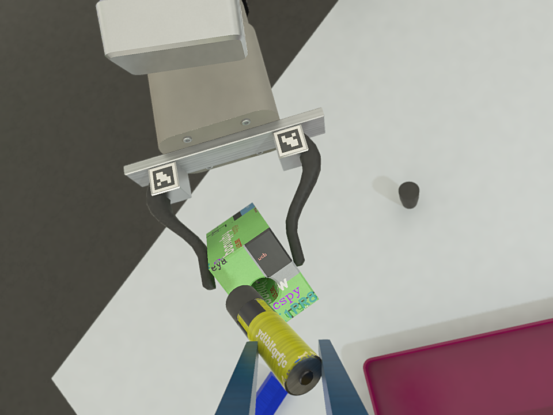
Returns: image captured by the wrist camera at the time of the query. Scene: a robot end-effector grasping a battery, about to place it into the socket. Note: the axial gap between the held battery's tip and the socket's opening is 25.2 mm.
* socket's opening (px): (264, 292)
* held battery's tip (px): (241, 300)
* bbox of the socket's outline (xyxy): [249, 278, 279, 306]
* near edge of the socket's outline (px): (260, 279)
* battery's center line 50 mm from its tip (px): (305, 376)
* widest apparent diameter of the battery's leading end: 35 px
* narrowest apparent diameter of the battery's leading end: 27 px
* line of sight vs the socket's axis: 26 deg
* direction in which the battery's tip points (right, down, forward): [-0.47, -0.25, 0.85]
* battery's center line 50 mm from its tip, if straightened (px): (259, 375)
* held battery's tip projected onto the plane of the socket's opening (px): (235, 277)

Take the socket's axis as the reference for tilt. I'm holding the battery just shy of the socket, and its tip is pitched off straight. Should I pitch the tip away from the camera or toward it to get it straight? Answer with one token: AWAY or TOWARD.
AWAY

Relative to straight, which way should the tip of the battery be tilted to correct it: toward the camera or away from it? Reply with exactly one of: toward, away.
away

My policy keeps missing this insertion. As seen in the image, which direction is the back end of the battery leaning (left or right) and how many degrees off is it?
Right, 15 degrees

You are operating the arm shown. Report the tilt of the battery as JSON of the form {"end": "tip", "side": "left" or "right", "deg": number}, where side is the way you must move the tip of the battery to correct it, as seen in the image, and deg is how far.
{"end": "tip", "side": "right", "deg": 15}

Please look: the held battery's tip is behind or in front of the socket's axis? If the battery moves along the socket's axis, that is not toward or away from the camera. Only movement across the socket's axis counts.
in front

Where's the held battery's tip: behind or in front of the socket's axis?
in front

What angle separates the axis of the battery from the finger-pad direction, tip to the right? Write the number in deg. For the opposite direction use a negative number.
-28
